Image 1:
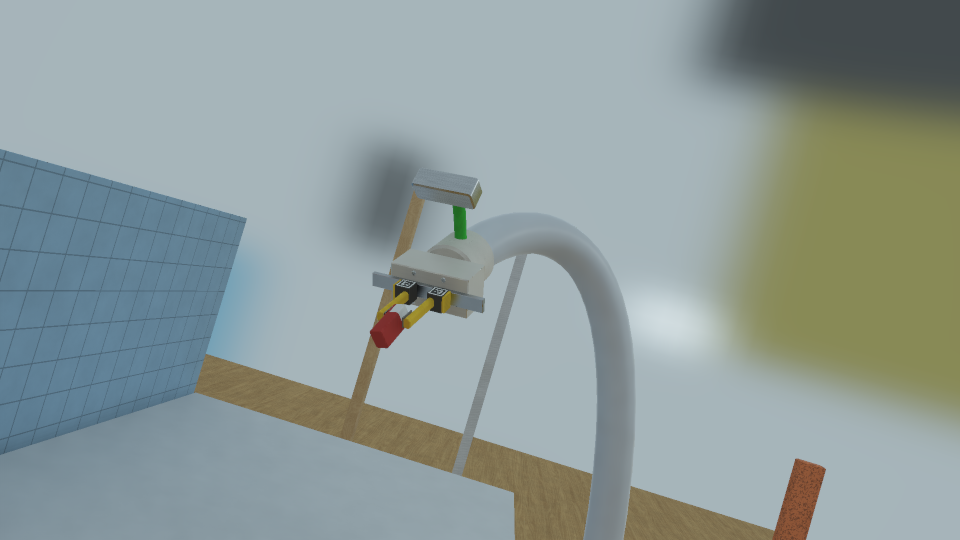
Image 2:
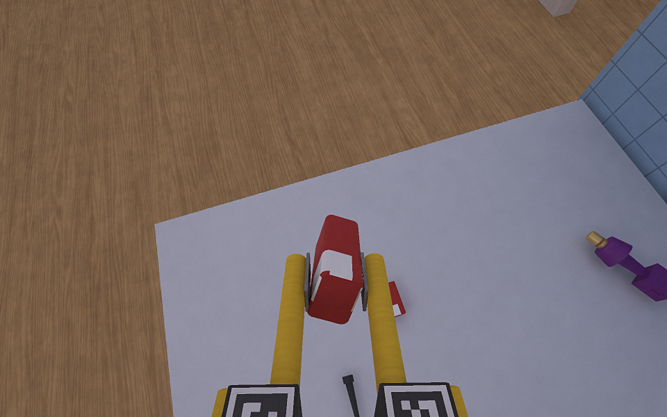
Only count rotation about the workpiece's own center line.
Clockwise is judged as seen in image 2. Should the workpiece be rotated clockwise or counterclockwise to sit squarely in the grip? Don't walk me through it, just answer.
Counterclockwise
